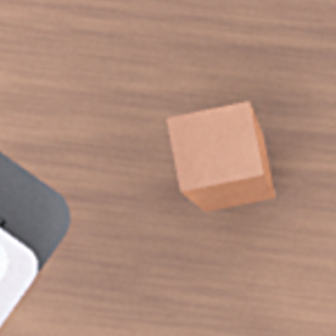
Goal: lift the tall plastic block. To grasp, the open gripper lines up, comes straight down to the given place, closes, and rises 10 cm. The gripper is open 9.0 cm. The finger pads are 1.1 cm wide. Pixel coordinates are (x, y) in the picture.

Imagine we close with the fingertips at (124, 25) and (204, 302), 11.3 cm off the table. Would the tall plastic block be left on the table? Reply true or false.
true
